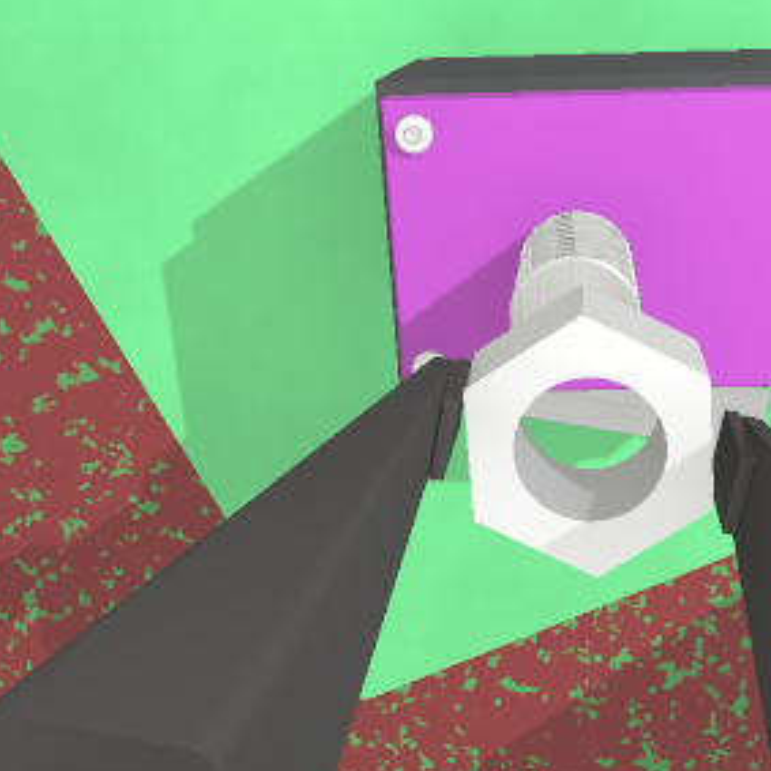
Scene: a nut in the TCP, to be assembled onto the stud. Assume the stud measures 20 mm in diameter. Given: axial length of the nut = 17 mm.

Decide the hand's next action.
Tilt the nut's tail end 3° to the far side, pivoting on its leading end. Move the nut 2.0 mm left and 12.4 mm to the near side. Then push it straight on.
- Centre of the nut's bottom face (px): (589, 405)
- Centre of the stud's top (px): (576, 320)
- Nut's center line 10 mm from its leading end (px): (589, 430)
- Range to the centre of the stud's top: 15.2 cm
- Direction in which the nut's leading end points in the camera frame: [0.01, -0.24, 0.97]
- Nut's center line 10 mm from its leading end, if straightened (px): (590, 433)
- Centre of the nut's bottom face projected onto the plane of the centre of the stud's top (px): (589, 399)
